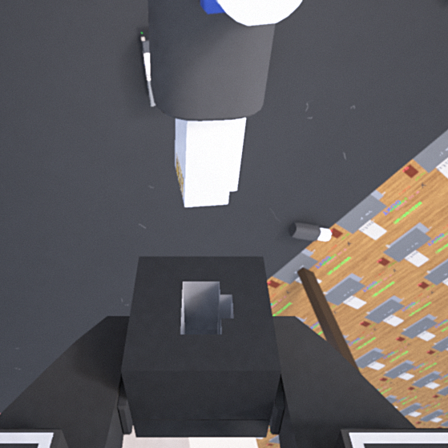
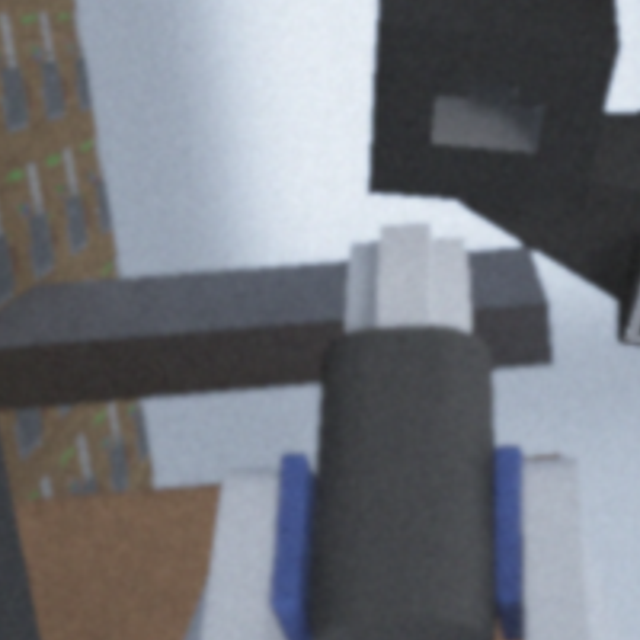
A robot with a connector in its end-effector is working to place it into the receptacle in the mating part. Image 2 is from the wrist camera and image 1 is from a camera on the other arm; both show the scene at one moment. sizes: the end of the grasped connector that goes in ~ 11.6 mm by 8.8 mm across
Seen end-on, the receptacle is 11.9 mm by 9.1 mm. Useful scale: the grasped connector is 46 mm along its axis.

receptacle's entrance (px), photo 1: [201, 306]
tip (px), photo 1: [199, 184]
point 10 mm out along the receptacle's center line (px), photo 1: [201, 267]
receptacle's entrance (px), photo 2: [487, 124]
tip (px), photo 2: [410, 260]
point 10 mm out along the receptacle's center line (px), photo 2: [488, 190]
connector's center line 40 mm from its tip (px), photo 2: [405, 594]
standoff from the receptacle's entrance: 21 mm
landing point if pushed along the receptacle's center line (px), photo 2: [413, 119]
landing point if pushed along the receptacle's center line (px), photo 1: [200, 273]

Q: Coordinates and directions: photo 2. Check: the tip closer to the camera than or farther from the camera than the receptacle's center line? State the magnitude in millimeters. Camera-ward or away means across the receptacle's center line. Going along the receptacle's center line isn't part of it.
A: closer, 1 mm

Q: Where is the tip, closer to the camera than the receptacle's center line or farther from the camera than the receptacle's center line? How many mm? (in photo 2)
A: closer, 1 mm

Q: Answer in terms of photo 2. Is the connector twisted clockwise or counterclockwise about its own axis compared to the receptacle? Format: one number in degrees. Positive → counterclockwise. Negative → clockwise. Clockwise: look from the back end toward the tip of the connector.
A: 10

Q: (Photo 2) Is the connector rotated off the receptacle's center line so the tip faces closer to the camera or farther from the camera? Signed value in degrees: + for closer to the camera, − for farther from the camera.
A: -3

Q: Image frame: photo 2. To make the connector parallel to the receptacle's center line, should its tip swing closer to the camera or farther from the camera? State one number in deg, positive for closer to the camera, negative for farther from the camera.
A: 3

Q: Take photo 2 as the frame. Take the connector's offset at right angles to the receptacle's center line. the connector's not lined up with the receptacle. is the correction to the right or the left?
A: to the right

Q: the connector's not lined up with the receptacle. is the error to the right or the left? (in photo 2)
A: to the left

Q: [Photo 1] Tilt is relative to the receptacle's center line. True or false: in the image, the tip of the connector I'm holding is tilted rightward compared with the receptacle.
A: False

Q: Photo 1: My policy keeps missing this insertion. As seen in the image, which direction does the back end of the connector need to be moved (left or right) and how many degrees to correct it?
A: Left, 3 degrees

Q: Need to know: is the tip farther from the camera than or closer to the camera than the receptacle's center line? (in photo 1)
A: farther
